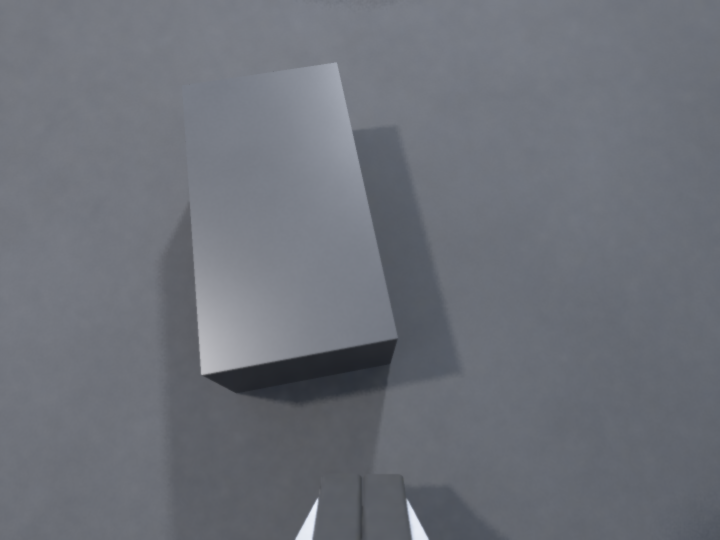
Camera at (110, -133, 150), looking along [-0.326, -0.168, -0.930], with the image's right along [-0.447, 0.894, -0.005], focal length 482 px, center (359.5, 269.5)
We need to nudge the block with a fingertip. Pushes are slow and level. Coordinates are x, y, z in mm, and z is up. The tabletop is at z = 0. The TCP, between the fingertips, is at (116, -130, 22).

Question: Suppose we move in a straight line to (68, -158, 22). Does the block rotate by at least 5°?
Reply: Yes.

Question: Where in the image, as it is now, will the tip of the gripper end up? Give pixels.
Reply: (347, 278)

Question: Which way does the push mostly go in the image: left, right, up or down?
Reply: up

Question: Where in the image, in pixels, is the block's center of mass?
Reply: (287, 225)

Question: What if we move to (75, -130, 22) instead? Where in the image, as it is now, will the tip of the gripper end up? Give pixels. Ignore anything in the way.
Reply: (429, 342)
